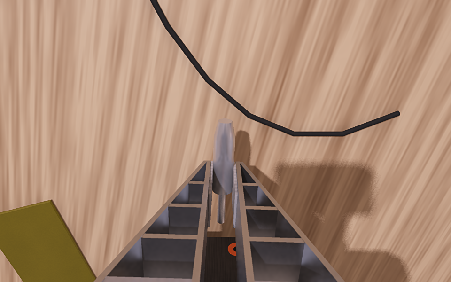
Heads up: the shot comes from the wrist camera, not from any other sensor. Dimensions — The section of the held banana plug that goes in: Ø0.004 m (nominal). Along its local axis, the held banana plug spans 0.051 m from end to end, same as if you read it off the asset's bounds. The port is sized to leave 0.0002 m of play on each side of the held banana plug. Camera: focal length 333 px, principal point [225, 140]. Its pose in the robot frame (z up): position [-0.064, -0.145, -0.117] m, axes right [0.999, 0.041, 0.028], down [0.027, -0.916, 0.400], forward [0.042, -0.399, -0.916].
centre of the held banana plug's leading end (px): [220, 221]
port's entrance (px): [237, 249]
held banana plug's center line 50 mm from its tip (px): [225, 123]
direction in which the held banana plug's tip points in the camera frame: [-0.04, 0.92, 0.40]
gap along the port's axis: 18.3 mm
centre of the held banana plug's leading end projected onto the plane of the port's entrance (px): [219, 251]
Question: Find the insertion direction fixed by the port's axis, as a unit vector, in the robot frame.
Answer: [0.00, -1.00, 0.00]
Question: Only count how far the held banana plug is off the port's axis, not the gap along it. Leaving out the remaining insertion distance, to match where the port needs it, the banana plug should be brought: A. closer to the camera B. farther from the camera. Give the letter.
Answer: B
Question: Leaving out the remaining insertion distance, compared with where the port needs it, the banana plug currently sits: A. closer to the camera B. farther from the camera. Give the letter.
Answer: A
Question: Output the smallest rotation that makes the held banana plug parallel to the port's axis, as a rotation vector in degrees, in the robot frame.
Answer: [0, 0, 0]
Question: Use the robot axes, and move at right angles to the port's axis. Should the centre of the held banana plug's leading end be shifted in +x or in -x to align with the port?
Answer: +x
